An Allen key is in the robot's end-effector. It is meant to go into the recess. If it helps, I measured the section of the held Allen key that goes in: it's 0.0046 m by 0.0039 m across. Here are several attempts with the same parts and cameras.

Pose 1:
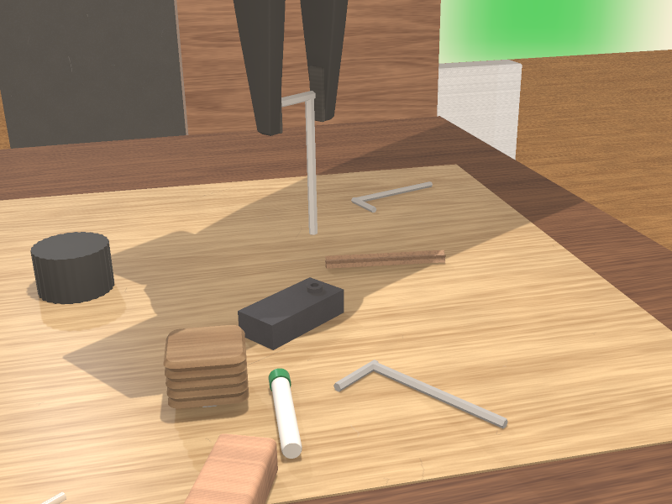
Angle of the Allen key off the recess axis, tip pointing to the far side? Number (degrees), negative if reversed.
0

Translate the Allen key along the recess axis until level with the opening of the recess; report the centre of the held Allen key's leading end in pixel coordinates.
(314,284)

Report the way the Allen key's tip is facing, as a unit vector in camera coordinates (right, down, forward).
[0.02, 0.92, 0.38]

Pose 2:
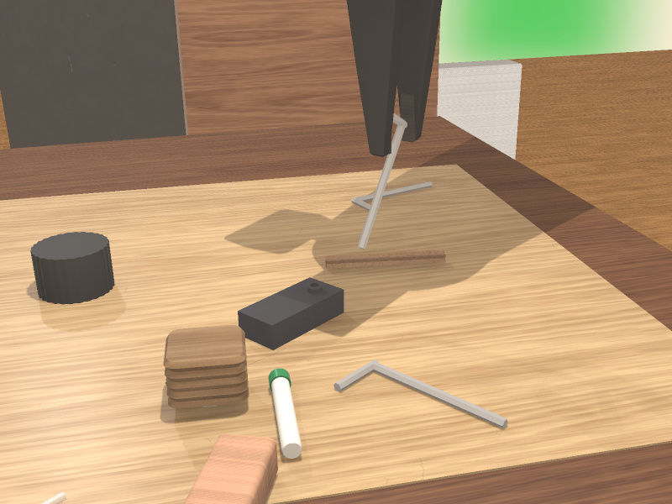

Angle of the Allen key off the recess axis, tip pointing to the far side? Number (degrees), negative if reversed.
-24

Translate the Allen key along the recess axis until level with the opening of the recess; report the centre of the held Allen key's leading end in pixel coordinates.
(361,273)

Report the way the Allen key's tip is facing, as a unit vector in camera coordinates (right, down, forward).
[-0.31, 0.95, -0.03]

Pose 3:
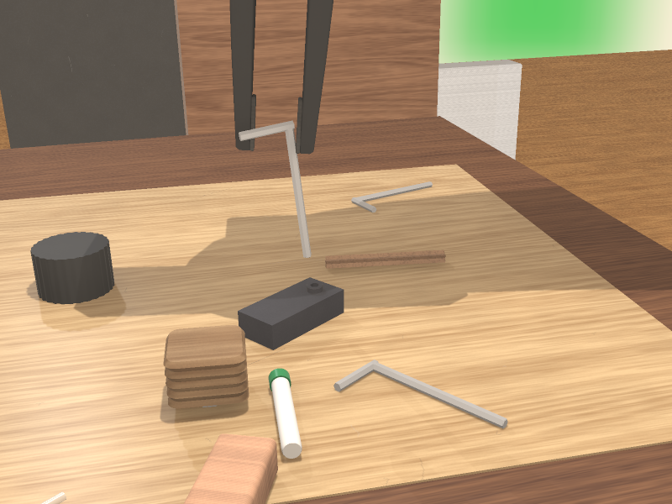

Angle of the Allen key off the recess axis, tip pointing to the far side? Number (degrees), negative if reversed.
3

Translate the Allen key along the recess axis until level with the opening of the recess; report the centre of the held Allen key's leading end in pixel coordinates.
(308,282)

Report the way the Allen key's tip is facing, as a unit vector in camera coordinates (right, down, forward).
[0.11, 0.90, 0.43]

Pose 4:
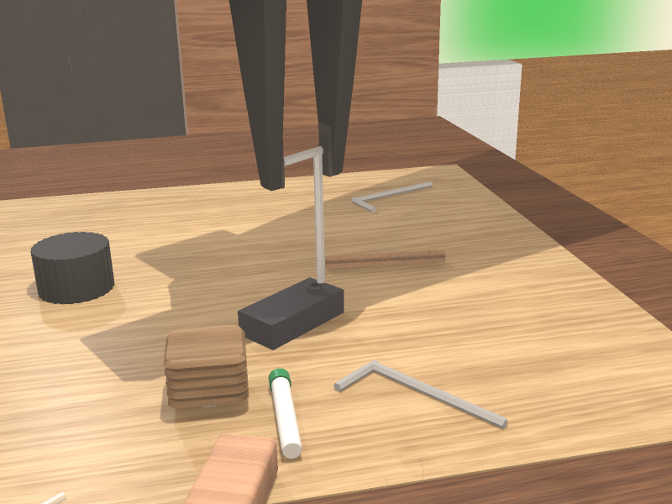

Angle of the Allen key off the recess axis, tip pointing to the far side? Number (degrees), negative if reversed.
0

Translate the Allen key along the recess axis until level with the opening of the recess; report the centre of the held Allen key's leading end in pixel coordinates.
(320,284)

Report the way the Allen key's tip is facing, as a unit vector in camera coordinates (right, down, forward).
[0.02, 0.92, 0.38]

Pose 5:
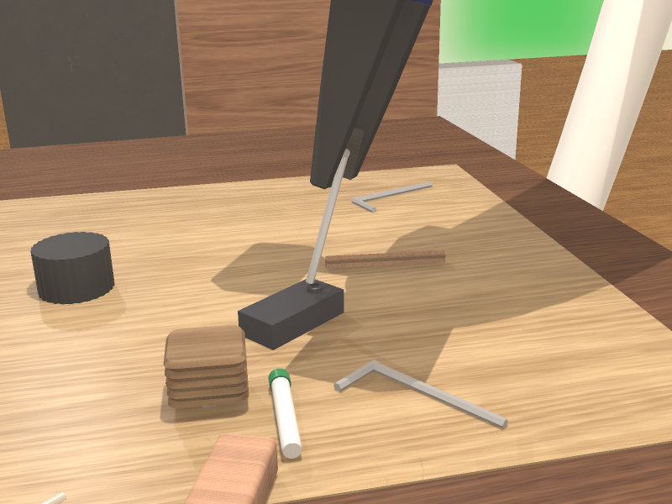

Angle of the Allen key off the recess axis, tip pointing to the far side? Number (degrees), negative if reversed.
-3

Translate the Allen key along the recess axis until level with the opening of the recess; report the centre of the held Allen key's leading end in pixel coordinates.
(309,286)

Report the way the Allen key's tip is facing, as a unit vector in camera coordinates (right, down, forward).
[-0.25, 0.92, 0.31]

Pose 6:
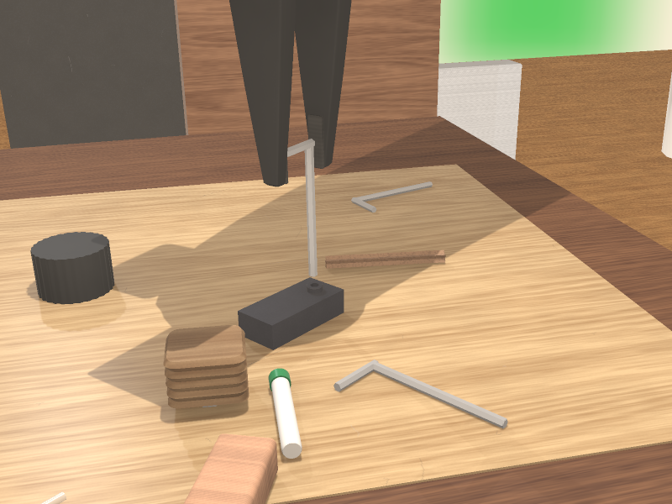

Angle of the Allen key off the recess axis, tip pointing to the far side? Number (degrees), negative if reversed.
1

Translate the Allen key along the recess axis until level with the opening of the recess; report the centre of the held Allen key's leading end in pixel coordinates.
(313,286)

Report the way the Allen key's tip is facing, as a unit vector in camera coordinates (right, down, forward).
[0.02, 0.92, 0.40]

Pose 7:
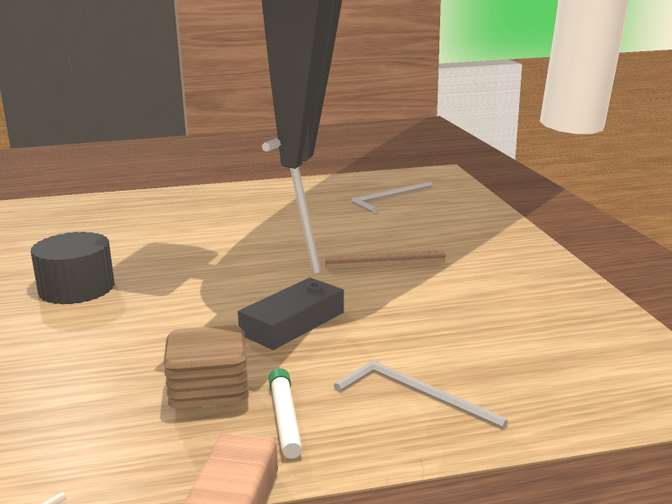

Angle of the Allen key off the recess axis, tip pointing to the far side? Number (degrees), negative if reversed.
-10

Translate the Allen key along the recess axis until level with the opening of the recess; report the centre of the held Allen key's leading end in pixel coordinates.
(317,285)

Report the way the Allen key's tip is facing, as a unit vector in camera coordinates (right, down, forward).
[0.20, 0.95, 0.23]

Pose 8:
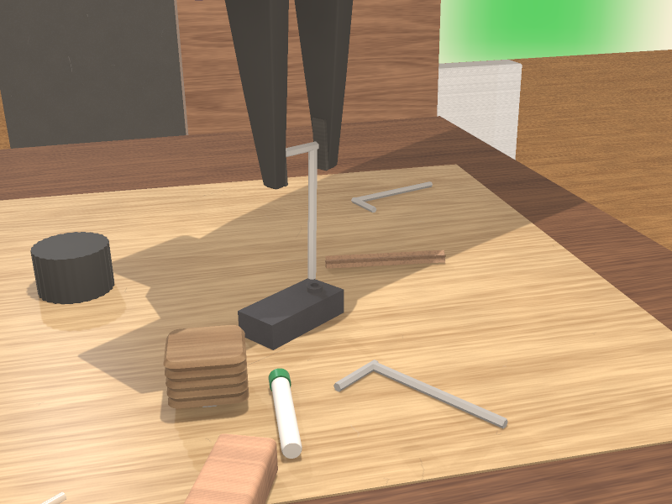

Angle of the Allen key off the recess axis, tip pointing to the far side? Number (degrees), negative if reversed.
-2

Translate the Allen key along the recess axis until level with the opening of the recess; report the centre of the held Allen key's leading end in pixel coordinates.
(312,283)

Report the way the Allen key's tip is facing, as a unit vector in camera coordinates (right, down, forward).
[-0.02, 0.94, 0.35]
